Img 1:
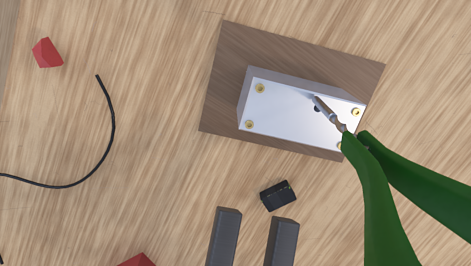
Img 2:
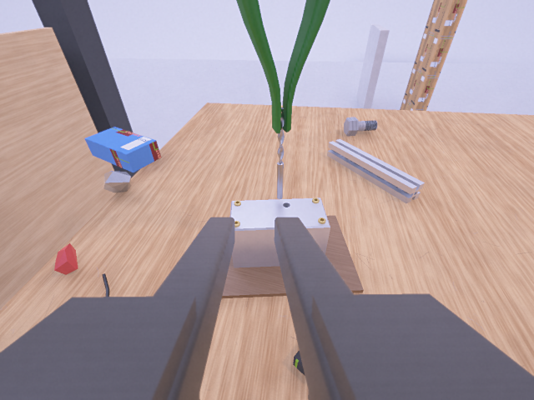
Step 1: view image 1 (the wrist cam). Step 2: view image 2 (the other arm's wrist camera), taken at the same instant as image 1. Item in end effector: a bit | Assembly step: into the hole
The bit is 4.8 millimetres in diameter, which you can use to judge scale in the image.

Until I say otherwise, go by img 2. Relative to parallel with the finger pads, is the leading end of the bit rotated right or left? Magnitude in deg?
0.0°
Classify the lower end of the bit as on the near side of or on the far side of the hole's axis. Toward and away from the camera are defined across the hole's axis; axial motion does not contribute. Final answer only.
far side
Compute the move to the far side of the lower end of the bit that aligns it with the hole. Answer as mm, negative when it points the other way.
-4.8
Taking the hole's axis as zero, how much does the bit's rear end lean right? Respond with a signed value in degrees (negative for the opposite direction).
-0.4
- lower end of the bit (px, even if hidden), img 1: (315, 99)
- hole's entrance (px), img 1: (318, 107)
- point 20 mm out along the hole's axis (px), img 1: (328, 118)
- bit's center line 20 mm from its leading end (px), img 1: (325, 109)
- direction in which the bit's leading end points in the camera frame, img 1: [-0.02, -0.39, 0.92]
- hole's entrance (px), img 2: (286, 204)
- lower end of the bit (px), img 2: (279, 197)
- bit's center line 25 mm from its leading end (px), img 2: (280, 171)
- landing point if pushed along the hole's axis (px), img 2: (279, 201)
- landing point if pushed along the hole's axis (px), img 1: (313, 97)
